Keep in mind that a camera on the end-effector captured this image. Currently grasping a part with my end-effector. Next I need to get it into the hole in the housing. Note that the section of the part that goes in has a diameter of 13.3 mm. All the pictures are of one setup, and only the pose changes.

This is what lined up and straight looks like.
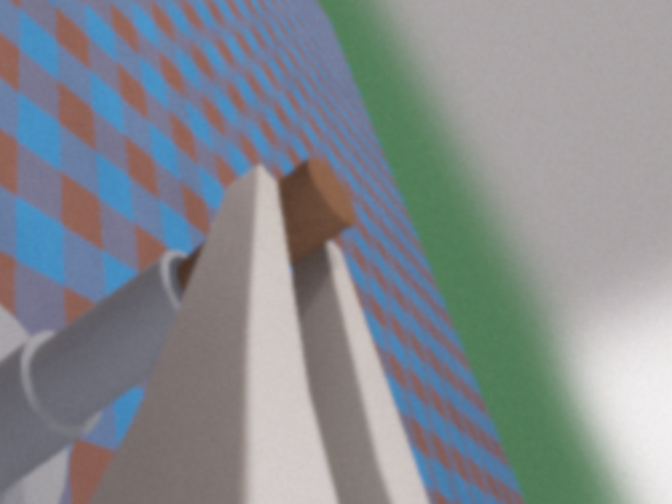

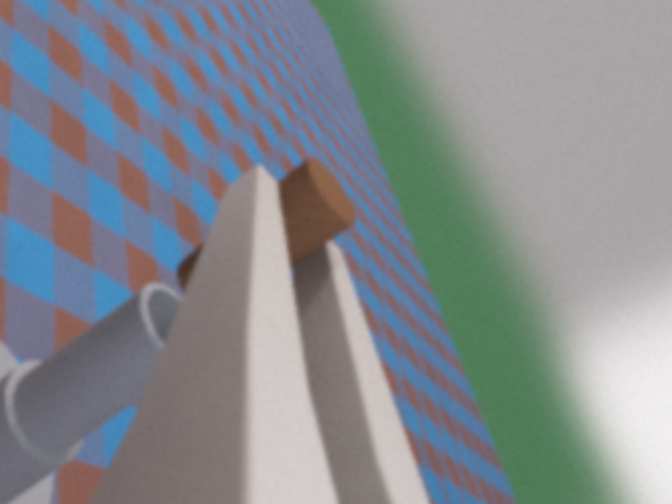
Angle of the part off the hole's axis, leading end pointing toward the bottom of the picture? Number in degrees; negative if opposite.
0

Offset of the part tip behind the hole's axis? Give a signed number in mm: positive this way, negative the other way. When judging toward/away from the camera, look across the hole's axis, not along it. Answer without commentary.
-4

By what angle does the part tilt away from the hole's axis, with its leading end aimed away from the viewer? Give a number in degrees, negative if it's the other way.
0

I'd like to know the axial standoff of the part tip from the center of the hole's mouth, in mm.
10 mm

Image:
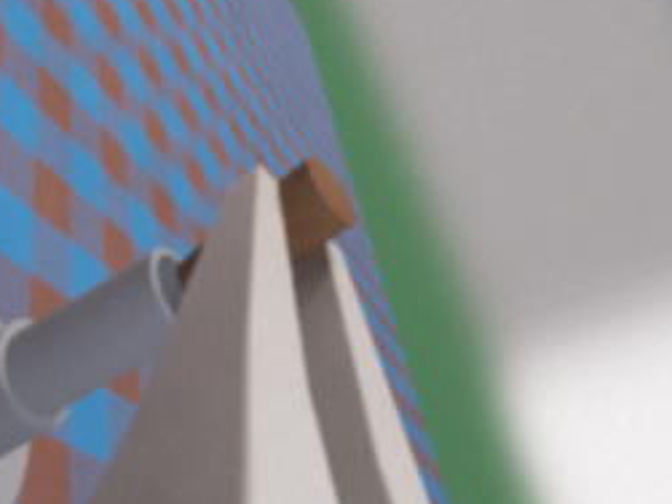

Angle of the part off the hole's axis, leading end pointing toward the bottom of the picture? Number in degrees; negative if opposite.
5

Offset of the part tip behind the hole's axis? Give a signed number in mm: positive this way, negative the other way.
1

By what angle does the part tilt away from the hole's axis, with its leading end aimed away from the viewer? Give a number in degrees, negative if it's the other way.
3

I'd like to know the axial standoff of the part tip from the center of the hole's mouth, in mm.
3 mm

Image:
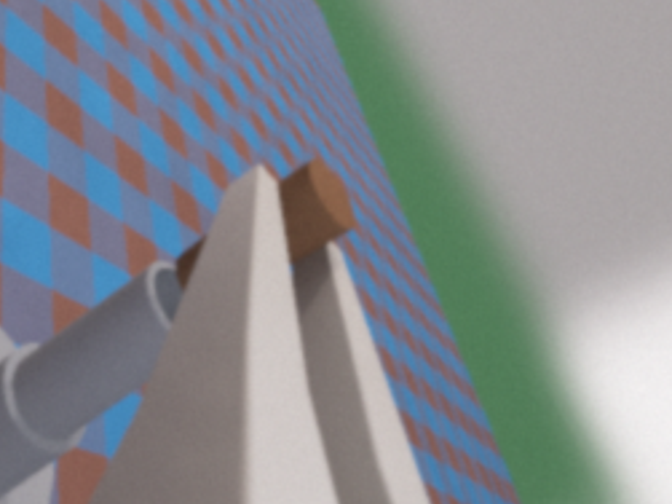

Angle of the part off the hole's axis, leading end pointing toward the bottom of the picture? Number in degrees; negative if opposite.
-3

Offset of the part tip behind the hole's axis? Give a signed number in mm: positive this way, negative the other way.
4

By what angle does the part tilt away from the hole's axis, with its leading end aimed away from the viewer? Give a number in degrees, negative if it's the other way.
2

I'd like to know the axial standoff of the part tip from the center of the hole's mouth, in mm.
2 mm

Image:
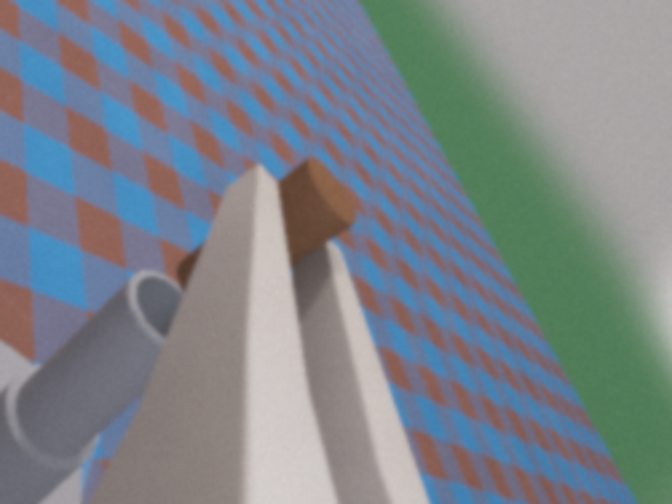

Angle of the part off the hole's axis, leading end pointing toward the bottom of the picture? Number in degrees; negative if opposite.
-7

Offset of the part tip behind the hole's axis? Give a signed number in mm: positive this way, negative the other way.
4

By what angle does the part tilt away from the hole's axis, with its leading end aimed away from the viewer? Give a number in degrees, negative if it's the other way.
-4

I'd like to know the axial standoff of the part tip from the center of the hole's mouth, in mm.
5 mm

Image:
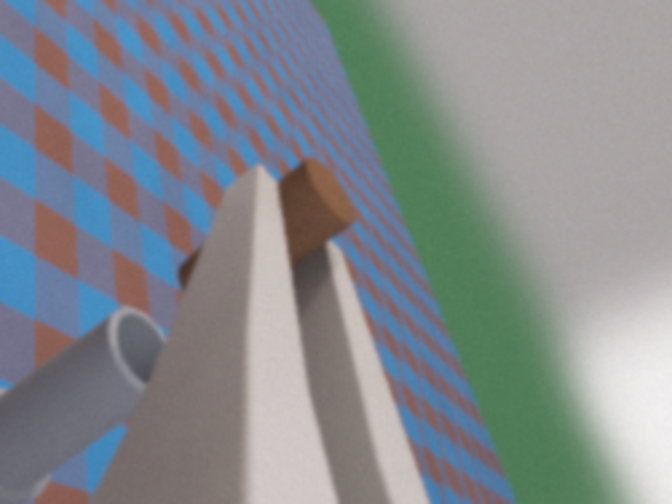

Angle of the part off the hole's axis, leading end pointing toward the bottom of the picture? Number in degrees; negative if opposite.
1

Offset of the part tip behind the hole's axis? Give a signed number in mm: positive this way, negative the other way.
7

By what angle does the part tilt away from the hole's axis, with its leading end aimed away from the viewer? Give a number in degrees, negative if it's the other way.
1

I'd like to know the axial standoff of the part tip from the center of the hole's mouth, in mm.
12 mm

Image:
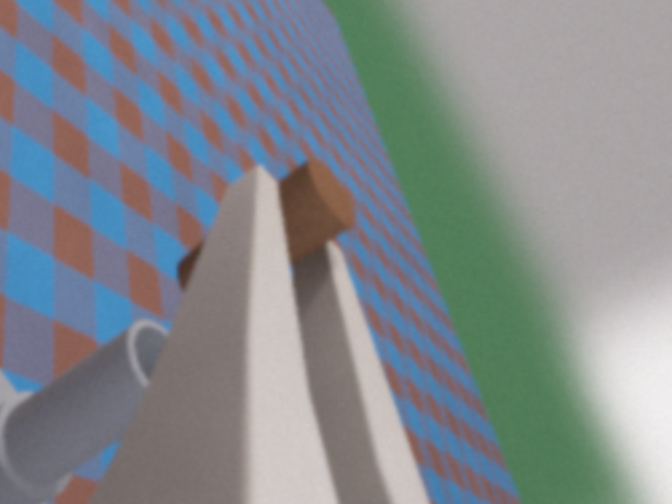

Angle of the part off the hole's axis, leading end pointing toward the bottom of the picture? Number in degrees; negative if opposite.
0

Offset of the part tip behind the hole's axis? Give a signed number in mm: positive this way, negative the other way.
-5

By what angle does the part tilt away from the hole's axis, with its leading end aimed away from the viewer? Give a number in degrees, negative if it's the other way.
0

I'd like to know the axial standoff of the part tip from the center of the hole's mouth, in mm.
17 mm

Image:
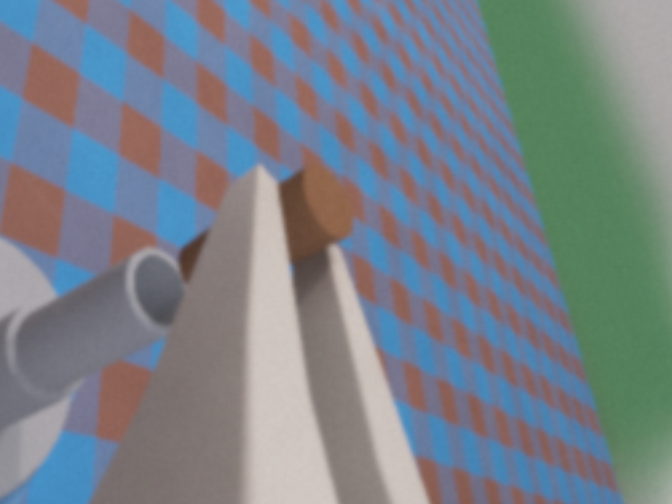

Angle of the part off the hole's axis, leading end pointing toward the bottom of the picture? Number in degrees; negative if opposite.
0

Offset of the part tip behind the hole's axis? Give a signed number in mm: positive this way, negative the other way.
3

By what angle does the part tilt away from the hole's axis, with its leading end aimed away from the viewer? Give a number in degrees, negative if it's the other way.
0

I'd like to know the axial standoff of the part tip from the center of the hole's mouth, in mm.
8 mm
